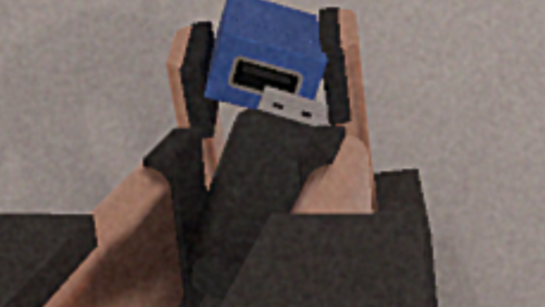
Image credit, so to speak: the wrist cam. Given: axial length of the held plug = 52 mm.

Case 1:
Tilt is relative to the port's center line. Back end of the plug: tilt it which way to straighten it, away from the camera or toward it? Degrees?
Toward the camera, 11°

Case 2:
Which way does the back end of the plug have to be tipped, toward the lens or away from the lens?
Toward the lens

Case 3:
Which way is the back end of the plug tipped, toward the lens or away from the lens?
Away from the lens

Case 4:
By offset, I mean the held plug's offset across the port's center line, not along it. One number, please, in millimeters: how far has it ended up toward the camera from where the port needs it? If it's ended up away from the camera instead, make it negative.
-1.5 mm

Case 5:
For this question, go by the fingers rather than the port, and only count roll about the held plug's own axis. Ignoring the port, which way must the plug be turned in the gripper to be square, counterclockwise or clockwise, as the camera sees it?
It must be turned counterclockwise in the gripper.

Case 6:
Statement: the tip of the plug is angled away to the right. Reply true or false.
true

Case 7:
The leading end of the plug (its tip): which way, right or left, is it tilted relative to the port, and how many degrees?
Right, 11°

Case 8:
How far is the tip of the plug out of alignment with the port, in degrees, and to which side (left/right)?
11 degrees, right

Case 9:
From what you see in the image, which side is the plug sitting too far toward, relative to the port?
The right

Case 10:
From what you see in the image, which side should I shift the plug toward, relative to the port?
The left
